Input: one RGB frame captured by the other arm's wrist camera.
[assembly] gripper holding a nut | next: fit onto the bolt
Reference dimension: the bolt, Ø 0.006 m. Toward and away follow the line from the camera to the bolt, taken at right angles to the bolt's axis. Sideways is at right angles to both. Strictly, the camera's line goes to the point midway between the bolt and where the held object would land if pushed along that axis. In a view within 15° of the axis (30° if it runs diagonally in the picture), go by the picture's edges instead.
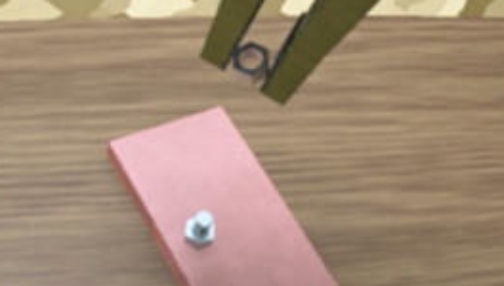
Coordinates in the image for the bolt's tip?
[204, 218]
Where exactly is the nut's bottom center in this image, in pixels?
[252, 68]
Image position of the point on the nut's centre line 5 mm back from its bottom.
[250, 58]
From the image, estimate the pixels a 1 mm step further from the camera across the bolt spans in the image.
2.4
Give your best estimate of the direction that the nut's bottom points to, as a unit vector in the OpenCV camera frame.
[0.28, 0.43, 0.86]
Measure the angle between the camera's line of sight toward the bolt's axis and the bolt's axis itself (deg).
34 degrees
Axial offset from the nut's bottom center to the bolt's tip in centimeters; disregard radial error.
7.57 cm
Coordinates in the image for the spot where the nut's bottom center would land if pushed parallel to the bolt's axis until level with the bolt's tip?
[200, 216]
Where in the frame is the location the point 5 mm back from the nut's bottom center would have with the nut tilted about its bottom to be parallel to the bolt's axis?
[256, 55]
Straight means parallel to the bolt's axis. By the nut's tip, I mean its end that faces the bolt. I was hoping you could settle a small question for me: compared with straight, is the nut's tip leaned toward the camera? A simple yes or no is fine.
No
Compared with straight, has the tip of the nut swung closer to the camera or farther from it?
farther
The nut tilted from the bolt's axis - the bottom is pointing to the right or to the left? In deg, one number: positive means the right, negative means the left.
14
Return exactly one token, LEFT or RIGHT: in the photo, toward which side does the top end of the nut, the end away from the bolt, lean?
LEFT
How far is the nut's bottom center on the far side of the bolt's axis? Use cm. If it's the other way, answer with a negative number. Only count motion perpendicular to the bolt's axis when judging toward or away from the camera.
0.01
